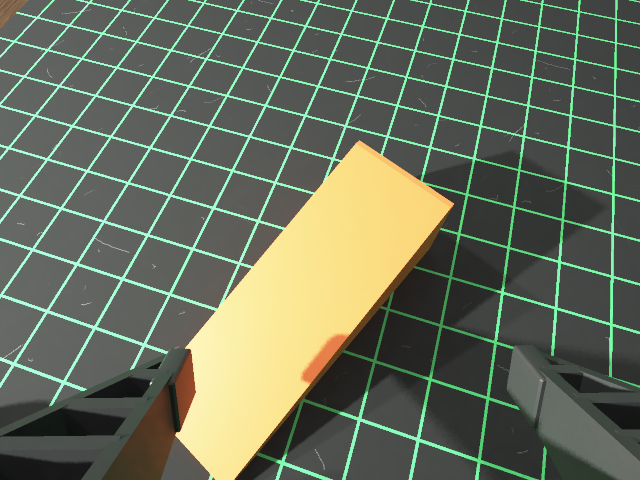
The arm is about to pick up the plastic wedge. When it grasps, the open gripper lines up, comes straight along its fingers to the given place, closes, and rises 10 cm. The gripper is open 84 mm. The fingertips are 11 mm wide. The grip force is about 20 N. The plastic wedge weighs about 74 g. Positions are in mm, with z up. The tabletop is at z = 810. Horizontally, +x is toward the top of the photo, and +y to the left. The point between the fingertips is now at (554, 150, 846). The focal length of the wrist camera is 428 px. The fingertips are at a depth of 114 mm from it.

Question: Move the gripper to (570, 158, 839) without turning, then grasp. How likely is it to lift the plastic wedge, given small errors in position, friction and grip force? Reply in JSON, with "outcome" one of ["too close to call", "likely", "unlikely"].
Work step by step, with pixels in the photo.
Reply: Open fingertips: (181, 321) and (464, 318)
Their height above the table: 29 mm
Way in: clear.
Between the pads: nothing. They close 6 mm short of it.
Answer: {"outcome": "unlikely"}

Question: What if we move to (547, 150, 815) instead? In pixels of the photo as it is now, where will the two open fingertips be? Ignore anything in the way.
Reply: (215, 411) and (474, 408)

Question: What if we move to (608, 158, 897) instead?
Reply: (132, 71) and (521, 71)

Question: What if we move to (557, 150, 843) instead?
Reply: (198, 360) and (502, 358)

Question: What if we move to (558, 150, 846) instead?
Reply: (196, 355) and (506, 352)

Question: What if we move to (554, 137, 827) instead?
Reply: (252, 381) and (526, 378)
